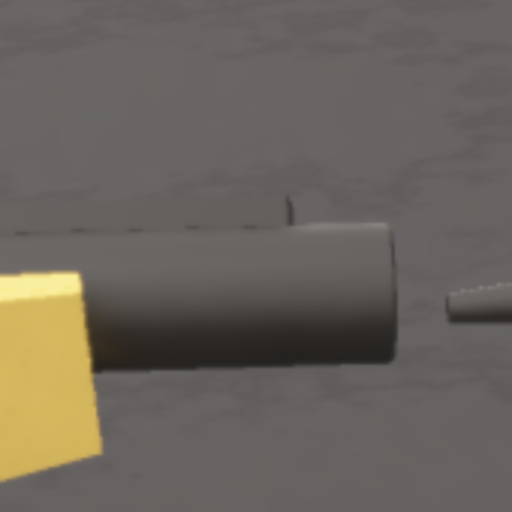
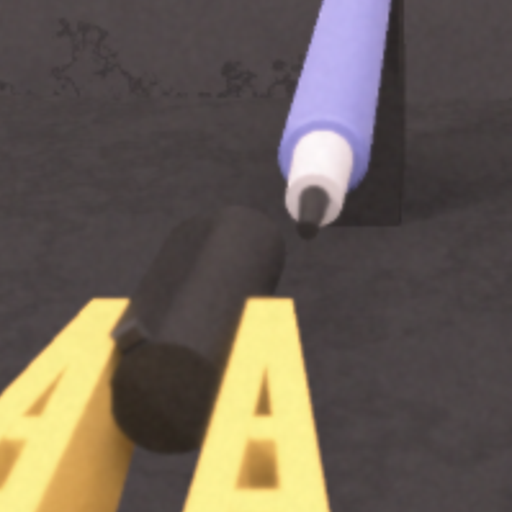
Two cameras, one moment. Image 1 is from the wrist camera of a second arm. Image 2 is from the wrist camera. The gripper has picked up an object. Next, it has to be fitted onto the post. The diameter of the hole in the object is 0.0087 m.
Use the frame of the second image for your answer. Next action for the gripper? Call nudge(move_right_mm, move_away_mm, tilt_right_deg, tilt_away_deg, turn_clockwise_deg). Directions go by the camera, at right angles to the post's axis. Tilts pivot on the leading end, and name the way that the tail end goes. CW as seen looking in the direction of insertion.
nudge(7.3, -3.2, 3, 2, 0)
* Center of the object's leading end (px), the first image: (392, 293)
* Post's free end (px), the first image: (447, 308)
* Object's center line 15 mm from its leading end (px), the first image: (206, 298)
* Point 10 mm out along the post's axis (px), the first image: (321, 319)
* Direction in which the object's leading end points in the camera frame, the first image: [0.99, -0.03, 0.12]
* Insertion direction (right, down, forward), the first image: [0.98, -0.08, 0.15]
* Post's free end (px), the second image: (307, 230)
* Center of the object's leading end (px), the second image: (238, 251)
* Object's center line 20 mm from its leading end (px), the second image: (206, 318)
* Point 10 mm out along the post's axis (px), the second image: (300, 264)
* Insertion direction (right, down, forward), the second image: [0.00, -0.25, 0.97]
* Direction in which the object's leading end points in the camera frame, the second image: [0.05, -0.21, 0.98]
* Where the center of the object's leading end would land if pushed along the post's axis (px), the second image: (242, 239)
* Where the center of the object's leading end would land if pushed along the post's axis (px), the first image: (435, 289)
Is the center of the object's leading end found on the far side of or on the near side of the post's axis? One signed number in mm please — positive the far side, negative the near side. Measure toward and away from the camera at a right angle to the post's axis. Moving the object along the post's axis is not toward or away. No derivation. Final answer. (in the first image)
8
